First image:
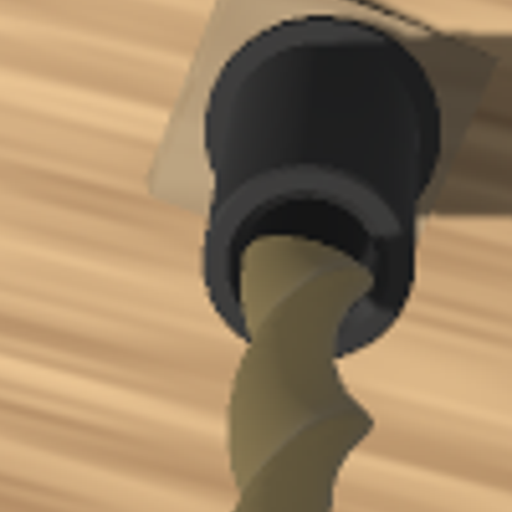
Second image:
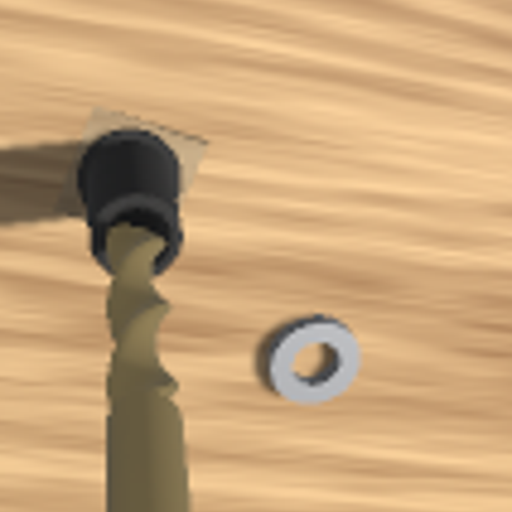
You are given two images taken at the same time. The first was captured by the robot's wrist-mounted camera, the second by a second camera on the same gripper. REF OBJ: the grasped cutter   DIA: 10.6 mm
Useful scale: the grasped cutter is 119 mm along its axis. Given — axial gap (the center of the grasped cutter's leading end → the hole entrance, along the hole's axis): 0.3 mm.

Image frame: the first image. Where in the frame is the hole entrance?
(308, 266)
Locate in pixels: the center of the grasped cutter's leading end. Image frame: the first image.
(308, 268)
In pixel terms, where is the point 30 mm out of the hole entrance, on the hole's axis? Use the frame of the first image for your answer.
(291, 426)
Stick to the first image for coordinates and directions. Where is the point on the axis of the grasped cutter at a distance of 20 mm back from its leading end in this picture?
(303, 371)
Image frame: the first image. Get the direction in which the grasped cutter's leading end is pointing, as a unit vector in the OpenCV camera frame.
[0.03, -0.39, 0.92]
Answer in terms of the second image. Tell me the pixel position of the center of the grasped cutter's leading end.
(135, 239)
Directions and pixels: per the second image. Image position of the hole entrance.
(135, 238)
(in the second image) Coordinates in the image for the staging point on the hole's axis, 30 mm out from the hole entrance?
(143, 309)
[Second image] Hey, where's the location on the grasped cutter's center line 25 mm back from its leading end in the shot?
(138, 297)
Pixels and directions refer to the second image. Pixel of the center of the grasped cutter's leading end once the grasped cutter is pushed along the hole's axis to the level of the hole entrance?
(135, 238)
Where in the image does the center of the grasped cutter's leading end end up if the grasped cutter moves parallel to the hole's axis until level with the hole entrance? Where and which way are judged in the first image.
(308, 266)
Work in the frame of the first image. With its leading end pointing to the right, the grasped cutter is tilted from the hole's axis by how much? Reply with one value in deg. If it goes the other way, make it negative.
-1
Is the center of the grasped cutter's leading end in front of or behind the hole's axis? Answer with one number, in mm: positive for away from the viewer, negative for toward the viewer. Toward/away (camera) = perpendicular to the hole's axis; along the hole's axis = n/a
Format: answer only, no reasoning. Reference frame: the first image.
0.1
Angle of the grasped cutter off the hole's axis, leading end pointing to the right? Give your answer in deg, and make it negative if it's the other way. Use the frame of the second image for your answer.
1
